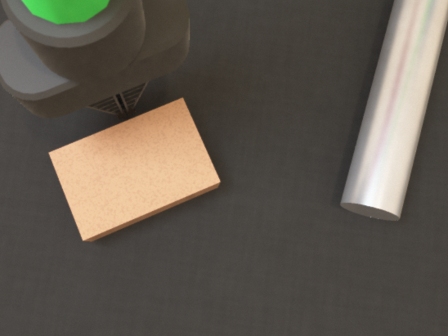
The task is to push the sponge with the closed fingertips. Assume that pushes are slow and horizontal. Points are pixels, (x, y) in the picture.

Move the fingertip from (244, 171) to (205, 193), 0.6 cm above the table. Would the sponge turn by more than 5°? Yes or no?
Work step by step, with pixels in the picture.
In the picture, it goes mostly left.
The center of mass is at (136, 170).
The push's line passes below the center of mass.
Pushing left, below the center of mass, turns it clockwise.
Answer: Yes
